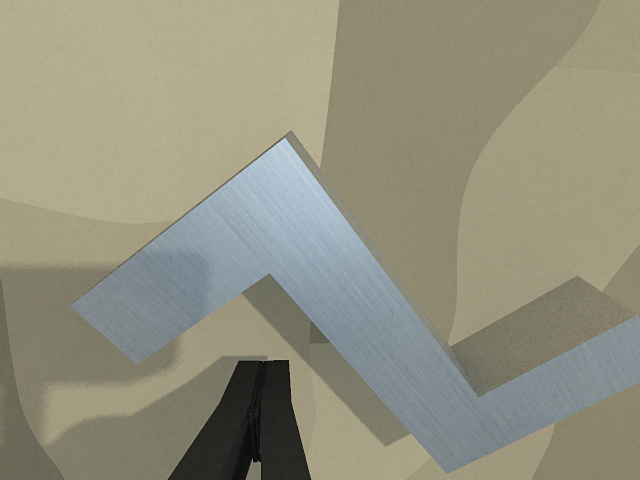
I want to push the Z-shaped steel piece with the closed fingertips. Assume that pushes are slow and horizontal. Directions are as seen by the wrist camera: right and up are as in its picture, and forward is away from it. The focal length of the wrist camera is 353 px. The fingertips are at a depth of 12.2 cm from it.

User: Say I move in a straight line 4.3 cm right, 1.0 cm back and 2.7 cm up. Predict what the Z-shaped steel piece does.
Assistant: It slides along with almost no turn.
